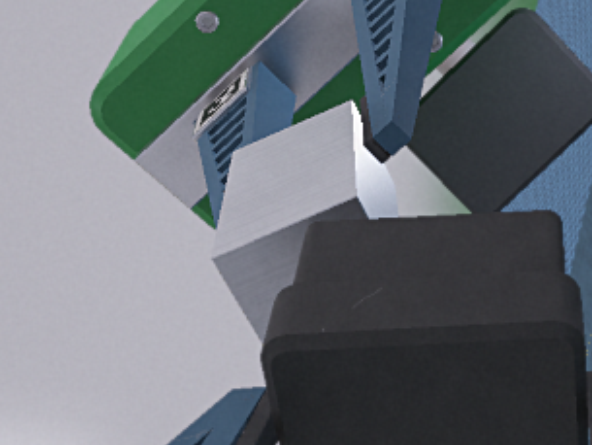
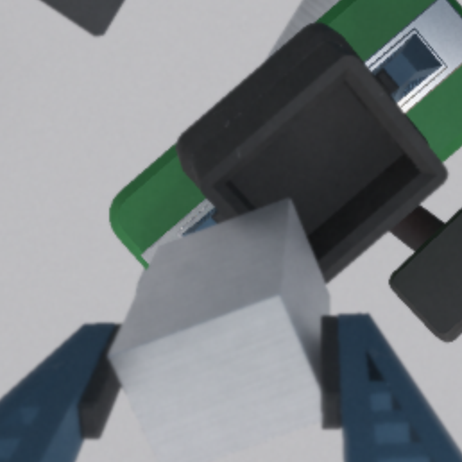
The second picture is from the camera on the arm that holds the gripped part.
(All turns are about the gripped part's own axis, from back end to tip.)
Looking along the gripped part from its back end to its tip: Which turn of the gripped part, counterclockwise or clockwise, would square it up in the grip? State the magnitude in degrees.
clockwise, 19 degrees
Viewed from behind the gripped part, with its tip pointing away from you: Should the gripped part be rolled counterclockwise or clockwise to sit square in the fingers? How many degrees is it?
clockwise, 19 degrees
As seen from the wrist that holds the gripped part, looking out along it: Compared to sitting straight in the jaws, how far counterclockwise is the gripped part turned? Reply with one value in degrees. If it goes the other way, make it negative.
+19
